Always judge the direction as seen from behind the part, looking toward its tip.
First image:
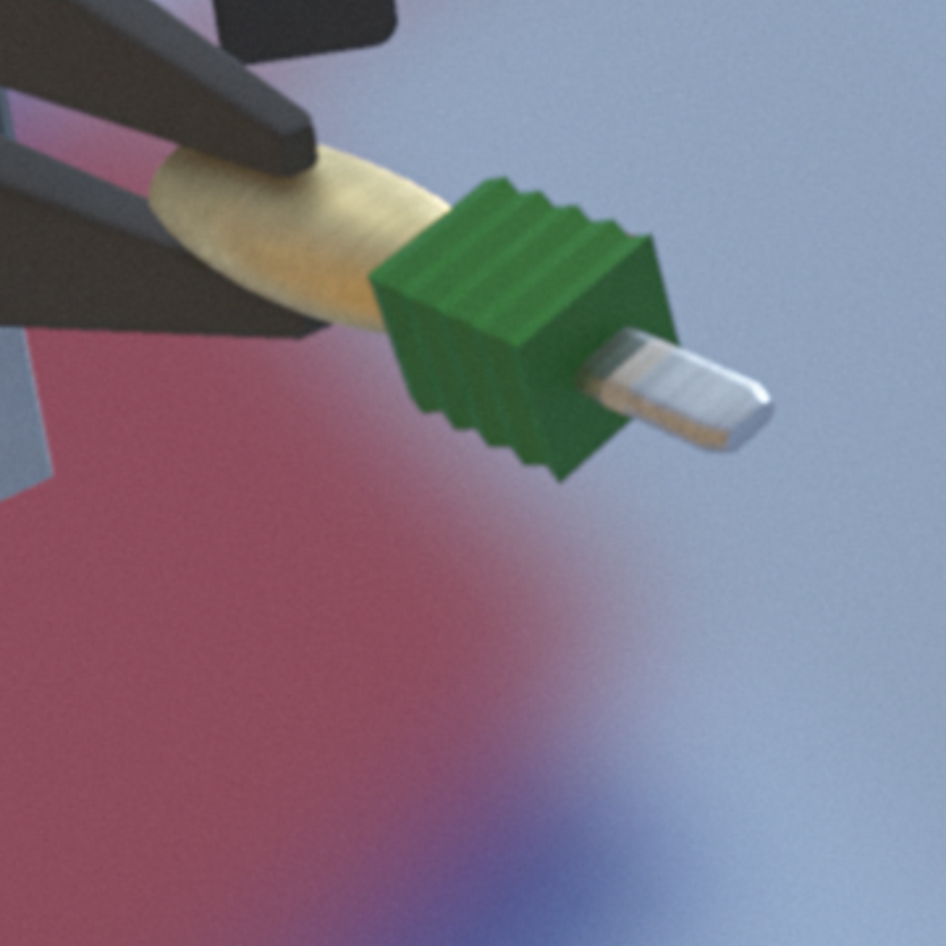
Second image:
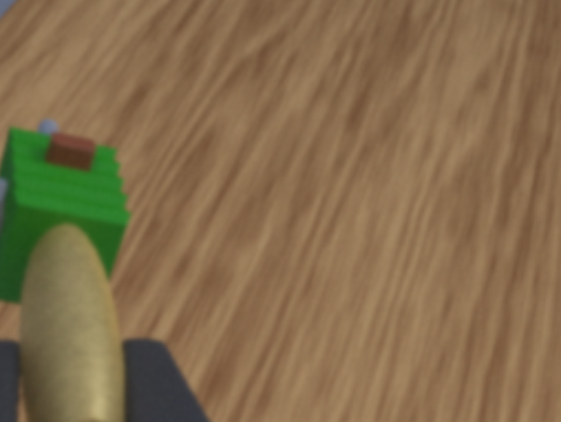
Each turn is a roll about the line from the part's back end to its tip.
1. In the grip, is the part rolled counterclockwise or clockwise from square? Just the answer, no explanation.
Clockwise
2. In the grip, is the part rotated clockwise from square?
Yes
